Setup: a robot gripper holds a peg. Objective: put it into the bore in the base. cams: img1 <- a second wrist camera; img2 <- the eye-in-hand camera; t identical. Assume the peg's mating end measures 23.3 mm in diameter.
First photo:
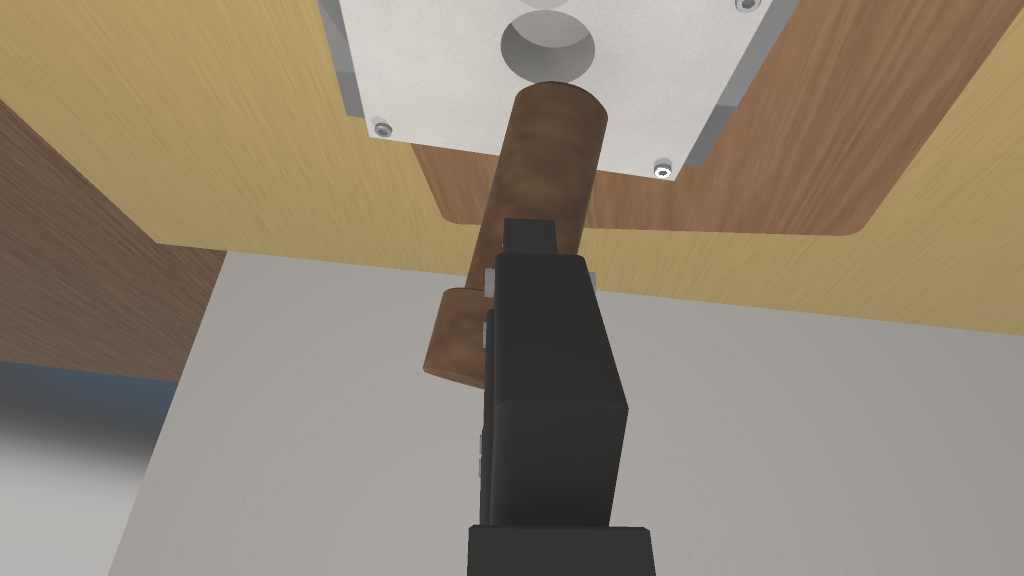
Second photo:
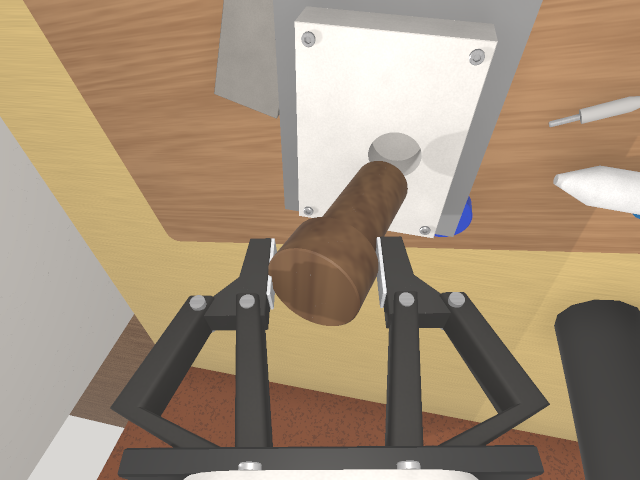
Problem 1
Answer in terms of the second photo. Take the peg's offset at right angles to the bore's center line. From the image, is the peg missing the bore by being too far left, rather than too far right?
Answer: Yes

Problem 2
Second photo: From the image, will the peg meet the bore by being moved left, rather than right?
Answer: No
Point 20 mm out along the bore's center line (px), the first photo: (539, 111)
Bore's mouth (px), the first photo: (547, 50)
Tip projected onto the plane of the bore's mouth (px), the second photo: (385, 165)

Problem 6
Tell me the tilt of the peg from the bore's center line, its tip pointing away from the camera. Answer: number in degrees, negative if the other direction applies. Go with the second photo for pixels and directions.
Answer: 6

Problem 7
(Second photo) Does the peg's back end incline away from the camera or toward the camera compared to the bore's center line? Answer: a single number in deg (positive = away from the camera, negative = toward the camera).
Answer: -6

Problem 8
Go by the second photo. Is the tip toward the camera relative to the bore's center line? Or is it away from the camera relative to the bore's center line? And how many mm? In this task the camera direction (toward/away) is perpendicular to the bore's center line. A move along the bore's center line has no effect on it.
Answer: 5.5 mm away

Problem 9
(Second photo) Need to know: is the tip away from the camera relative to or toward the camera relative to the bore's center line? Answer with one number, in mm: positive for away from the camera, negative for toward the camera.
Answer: 5.5
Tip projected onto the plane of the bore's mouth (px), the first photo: (567, 62)
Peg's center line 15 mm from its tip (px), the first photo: (548, 159)
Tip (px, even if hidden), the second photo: (382, 183)
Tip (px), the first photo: (562, 104)
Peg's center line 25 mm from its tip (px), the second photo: (362, 213)
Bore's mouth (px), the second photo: (394, 155)

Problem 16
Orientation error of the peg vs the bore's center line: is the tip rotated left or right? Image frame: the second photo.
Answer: Right
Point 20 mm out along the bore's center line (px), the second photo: (390, 182)

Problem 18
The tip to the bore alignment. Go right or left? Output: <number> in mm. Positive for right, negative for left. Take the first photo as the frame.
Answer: -5.3

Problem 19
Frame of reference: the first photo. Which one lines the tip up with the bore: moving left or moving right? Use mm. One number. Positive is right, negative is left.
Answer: -5.3
